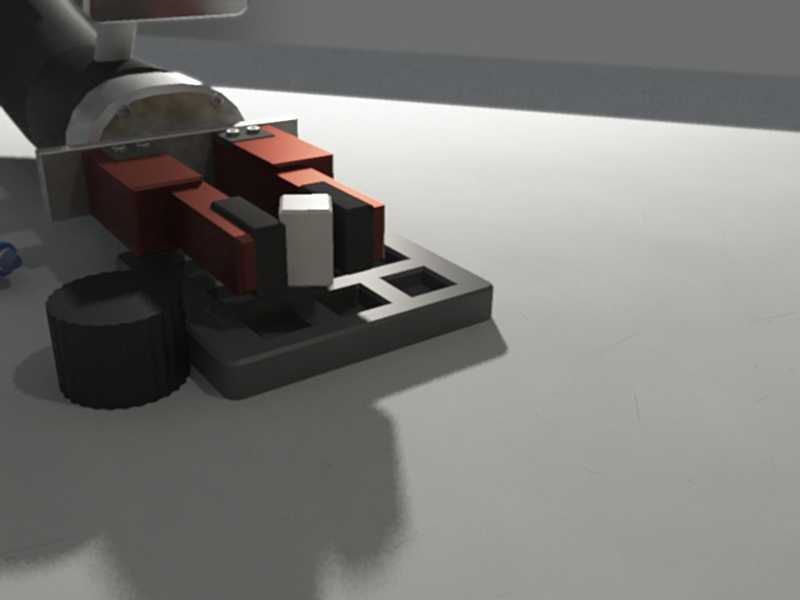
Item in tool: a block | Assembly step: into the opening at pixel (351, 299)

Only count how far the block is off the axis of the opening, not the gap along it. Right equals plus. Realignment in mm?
12.5 mm
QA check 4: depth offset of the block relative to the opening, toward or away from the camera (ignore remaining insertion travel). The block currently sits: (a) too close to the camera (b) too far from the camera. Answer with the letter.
a
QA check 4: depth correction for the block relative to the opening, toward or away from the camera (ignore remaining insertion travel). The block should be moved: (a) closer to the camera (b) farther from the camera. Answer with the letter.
b
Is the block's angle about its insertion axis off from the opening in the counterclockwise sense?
No.
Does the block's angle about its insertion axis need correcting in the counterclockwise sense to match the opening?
Yes.
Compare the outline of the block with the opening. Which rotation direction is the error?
Clockwise
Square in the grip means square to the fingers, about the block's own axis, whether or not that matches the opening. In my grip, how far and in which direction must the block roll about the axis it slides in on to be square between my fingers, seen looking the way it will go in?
30° counterclockwise
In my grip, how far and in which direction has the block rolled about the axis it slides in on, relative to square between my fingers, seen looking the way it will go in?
30° clockwise
